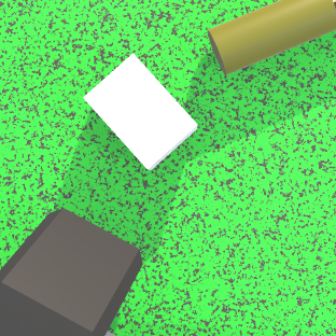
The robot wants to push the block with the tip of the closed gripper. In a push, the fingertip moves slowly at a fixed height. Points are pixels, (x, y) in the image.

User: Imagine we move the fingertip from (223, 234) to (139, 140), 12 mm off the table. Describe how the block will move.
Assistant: It slides, and turns clockwise by about 30° (seen from above).
